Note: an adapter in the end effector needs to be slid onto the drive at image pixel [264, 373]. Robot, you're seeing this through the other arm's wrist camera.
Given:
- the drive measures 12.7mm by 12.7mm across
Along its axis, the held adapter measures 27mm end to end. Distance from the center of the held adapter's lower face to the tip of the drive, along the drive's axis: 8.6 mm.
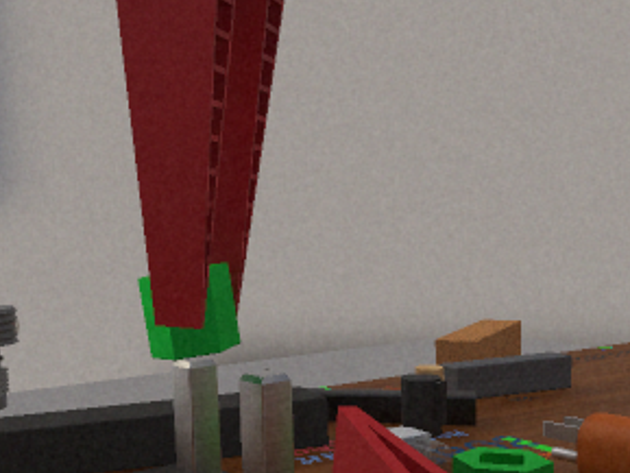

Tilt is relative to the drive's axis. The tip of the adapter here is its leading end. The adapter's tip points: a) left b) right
b
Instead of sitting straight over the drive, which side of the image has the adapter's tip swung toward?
Right
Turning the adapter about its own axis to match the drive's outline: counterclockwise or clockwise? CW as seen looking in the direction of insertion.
Counterclockwise
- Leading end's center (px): (196, 350)
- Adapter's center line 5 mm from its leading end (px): (193, 336)
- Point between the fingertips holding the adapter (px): (197, 320)
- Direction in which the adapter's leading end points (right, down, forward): [0.18, 0.98, 0.09]
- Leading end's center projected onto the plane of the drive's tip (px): (197, 376)
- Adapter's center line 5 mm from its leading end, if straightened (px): (195, 336)
